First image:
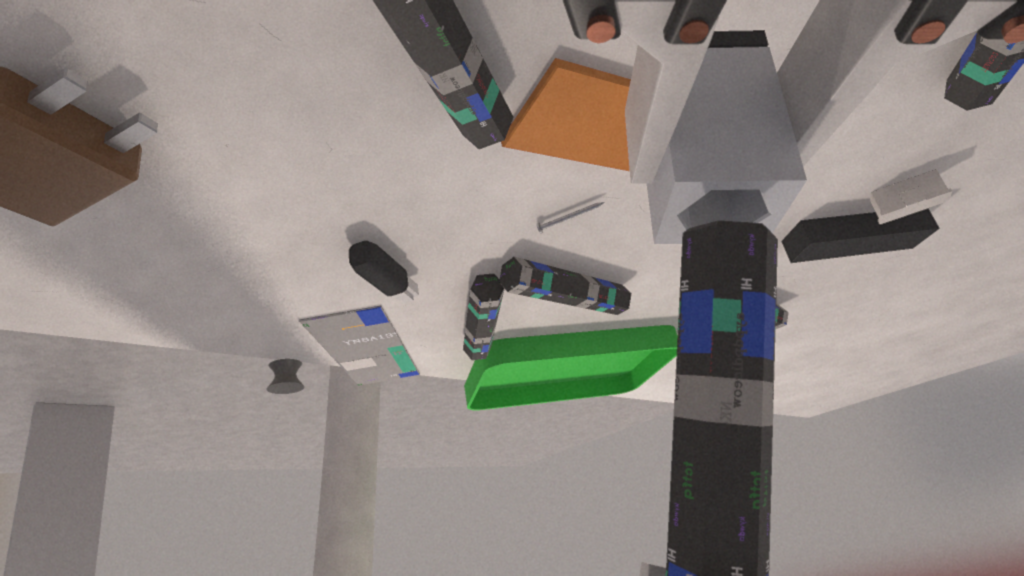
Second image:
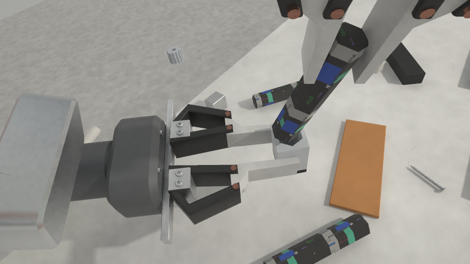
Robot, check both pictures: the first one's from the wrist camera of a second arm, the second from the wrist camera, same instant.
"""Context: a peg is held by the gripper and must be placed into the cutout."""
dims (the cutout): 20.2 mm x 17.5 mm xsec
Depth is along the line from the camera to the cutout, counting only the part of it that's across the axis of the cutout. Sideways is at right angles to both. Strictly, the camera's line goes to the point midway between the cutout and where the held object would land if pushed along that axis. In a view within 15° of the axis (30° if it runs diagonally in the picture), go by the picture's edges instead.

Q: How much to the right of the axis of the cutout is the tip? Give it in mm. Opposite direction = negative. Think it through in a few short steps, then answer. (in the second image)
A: Tip at (283, 132), cutout at (289, 134)
Gap along the axis ≈ 7.5 mm
Pushed straight in, it lands at (283, 137)
Its miss has a component of 5.9 px left
Scale that way ≈ 1.31 px/mm
Offset = 5.9 / 1.31 = 4.5 mm
Final answer: -4.5
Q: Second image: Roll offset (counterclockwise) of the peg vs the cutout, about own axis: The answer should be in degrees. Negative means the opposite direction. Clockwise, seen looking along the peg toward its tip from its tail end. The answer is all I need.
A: +2
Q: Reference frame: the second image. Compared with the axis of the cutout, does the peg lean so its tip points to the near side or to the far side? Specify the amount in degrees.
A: 1 deg to the far side
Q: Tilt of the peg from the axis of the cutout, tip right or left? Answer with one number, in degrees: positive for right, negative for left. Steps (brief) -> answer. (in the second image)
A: Tip at (283, 132)
50 mm back along its center line: (311, 92)
If it were straight, that would be at (282, 88)
The difference has a component of 29.6 px right
At about 1.7 px/mm, that's 29.6 / 1.7 = 17.4 mm
Its tail end leans asin(17.4 / 50) = 20° that way, so its tip points left
Final answer: -20
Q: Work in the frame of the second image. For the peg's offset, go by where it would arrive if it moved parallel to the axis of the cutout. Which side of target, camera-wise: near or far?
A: Near.
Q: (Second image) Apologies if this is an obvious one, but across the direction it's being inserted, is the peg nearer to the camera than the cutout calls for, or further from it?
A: nearer
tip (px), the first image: (730, 230)
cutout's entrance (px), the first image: (724, 214)
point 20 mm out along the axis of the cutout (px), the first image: (739, 293)
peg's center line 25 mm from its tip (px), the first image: (725, 347)
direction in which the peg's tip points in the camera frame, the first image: [0.09, -0.99, 0.14]
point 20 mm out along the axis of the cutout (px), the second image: (289, 120)
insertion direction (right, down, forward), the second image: [0.16, 0.53, 0.83]
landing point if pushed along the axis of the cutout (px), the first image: (724, 202)
